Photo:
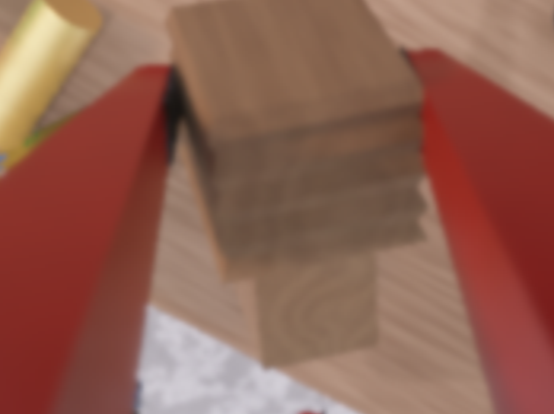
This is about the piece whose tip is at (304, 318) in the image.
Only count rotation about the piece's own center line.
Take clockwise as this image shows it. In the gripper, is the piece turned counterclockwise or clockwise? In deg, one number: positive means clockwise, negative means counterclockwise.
-13

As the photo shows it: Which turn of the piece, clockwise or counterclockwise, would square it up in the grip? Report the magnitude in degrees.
clockwise, 13 deg

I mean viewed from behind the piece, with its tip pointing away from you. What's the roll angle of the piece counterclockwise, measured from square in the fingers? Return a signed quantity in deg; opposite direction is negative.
+13

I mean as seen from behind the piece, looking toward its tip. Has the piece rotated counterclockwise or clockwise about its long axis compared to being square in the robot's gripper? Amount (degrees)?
counterclockwise, 13 deg
